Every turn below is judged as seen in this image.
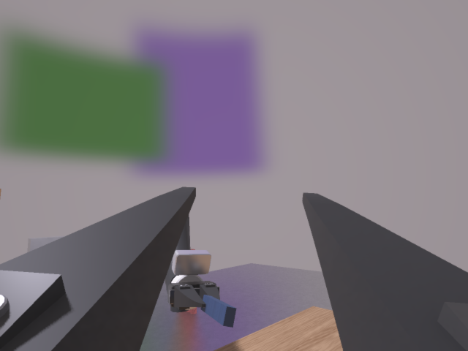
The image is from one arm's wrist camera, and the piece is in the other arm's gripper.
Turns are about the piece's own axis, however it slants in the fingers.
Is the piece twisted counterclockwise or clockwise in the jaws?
clockwise
